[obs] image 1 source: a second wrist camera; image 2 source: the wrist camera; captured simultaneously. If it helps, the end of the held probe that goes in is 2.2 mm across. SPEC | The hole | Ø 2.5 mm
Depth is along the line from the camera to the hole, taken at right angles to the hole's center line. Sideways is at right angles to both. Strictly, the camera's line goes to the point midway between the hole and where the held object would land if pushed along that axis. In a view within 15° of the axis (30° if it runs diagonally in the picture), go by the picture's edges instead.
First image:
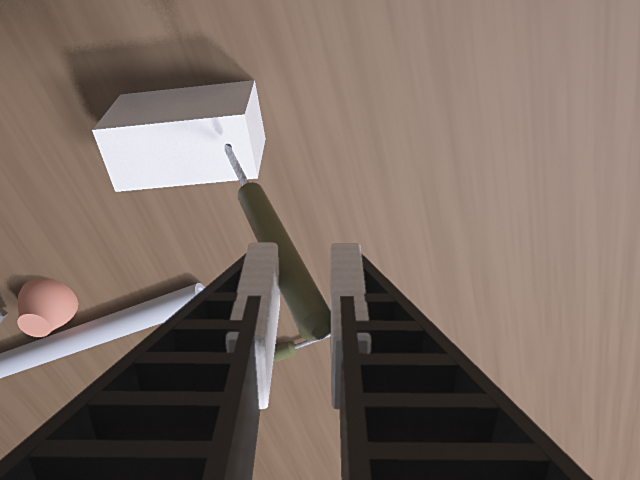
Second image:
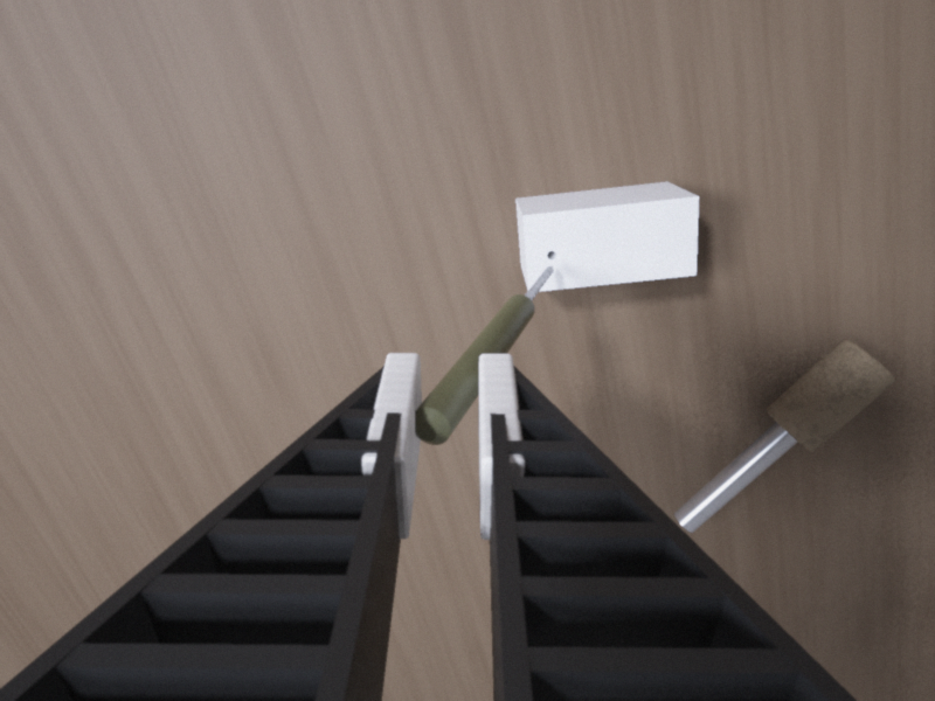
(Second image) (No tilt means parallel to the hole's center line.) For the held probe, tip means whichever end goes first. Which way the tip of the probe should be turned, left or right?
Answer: It should be turned to the left.
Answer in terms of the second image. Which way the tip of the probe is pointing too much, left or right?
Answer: It points too much to the right.
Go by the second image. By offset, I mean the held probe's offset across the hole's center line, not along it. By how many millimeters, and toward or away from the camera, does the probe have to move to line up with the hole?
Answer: 2 mm toward the camera.
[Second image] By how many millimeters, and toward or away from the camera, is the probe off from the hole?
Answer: 2 mm away from the camera.
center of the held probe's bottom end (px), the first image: (226, 145)
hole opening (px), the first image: (228, 147)
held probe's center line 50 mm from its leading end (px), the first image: (268, 228)
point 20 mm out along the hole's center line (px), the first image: (217, 179)
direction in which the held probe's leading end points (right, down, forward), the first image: [-0.33, -0.51, 0.79]
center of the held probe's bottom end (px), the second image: (552, 266)
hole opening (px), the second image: (551, 255)
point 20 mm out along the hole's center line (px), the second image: (561, 275)
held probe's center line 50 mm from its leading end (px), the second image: (497, 338)
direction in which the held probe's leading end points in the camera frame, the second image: [0.34, -0.41, 0.85]
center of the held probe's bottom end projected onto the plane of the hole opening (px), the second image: (551, 263)
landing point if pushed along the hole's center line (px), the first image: (227, 140)
